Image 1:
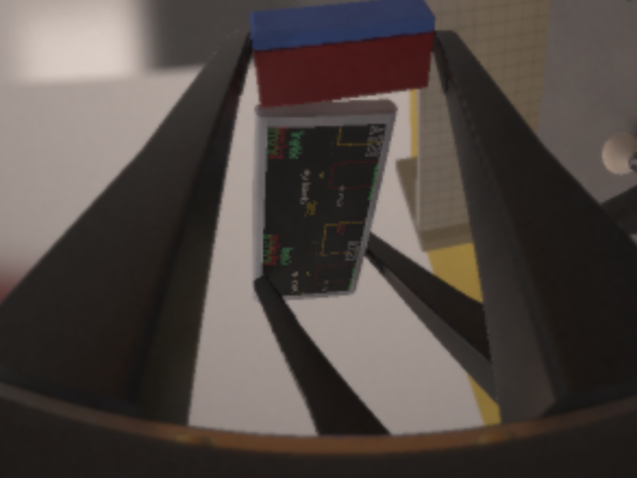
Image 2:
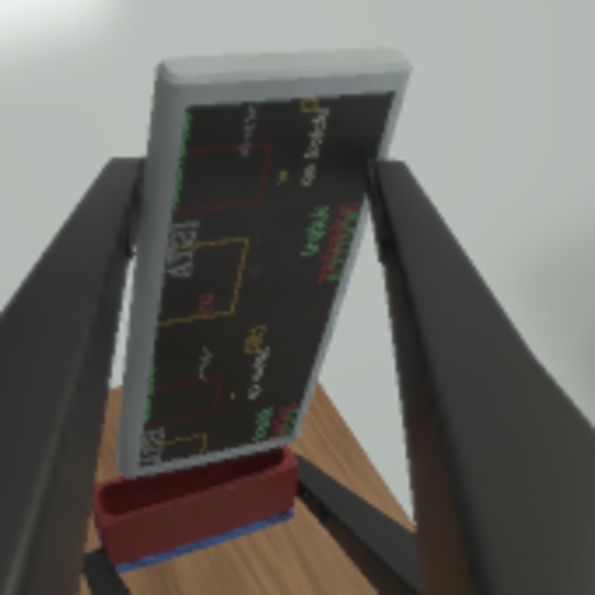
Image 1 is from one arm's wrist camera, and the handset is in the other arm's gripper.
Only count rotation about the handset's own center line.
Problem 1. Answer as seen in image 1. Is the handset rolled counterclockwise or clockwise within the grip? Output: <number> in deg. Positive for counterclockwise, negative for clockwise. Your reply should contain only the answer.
-22.6
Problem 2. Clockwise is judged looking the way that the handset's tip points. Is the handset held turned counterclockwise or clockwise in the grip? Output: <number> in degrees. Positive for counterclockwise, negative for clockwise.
22.6
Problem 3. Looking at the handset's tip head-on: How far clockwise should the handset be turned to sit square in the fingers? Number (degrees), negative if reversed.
-22.6
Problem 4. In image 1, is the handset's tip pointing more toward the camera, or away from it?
toward
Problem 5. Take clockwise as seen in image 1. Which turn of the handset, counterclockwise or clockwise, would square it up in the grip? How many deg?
counterclockwise, 22.6 degrees
